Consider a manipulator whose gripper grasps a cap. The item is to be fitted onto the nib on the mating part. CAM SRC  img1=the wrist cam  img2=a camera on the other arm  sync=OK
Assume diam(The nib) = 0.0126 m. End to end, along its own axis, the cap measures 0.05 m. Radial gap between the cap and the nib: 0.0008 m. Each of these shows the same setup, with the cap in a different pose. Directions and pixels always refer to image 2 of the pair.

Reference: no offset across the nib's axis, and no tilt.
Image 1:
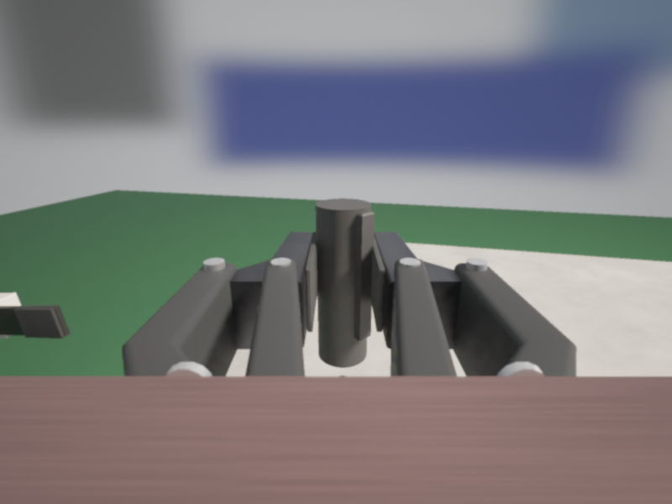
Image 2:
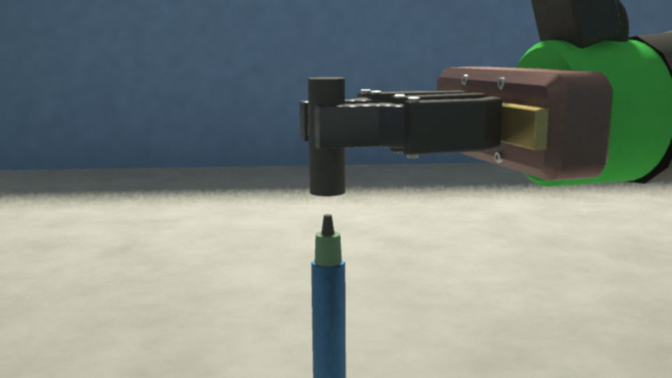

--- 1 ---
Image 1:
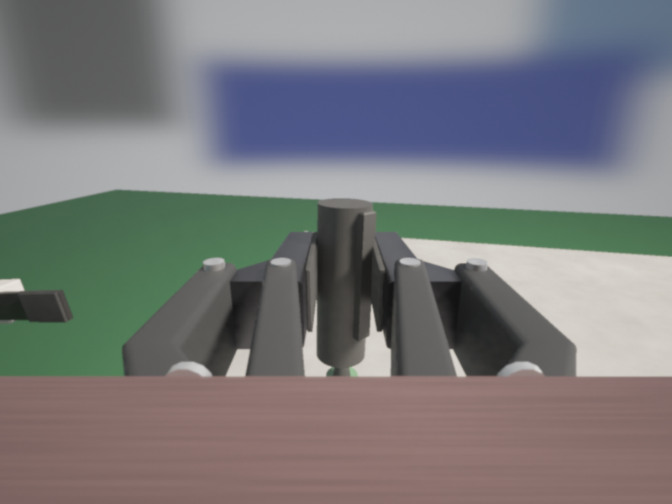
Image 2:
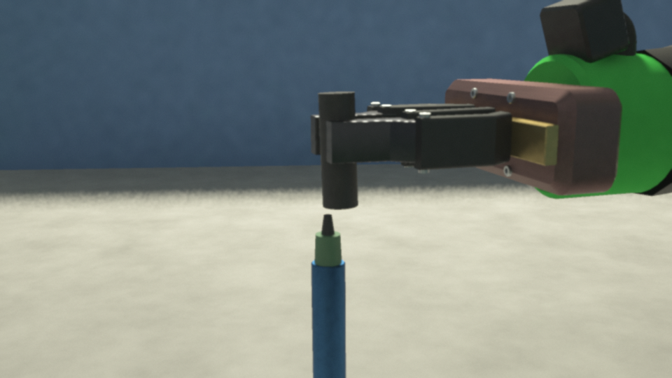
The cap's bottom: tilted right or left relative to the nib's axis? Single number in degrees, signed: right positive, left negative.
2

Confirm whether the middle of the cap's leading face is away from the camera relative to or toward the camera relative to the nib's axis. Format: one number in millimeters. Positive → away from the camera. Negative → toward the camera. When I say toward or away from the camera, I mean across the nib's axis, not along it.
1

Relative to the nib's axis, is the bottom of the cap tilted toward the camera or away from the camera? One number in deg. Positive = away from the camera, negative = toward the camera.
-1

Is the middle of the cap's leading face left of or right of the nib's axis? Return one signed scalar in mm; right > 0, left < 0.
6

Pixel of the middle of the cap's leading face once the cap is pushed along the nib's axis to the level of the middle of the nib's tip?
[340, 214]

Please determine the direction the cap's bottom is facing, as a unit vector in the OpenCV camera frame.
[0.04, 0.98, 0.19]

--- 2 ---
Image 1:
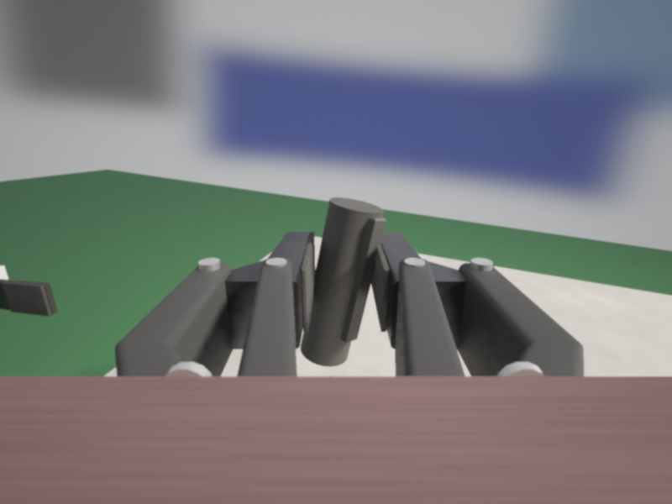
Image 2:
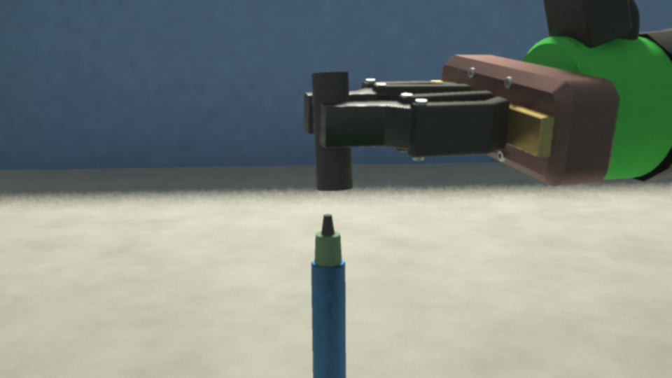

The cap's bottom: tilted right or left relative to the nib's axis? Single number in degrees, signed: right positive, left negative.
2

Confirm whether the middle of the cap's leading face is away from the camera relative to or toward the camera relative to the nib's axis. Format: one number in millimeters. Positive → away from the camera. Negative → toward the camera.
-3

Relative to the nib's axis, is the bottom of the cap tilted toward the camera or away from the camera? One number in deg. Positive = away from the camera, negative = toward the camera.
-6

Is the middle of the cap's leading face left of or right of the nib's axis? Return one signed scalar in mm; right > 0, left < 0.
3

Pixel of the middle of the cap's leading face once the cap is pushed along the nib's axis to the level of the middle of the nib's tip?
[334, 216]

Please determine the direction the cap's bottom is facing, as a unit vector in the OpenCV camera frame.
[0.04, 0.99, 0.11]
